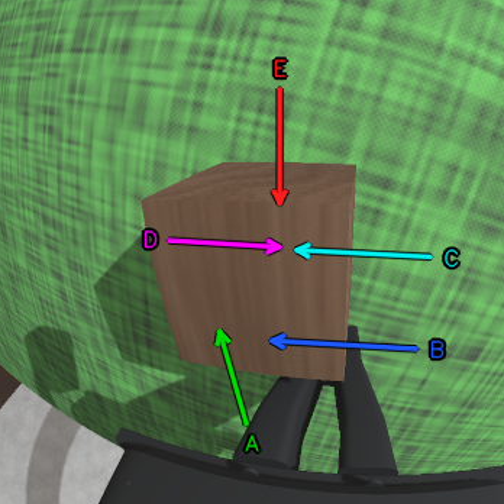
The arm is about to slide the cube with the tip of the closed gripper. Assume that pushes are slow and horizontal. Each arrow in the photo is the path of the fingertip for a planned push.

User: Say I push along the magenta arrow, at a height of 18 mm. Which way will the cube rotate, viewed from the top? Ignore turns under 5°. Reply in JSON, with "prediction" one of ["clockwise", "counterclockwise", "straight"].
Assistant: {"prediction": "straight"}
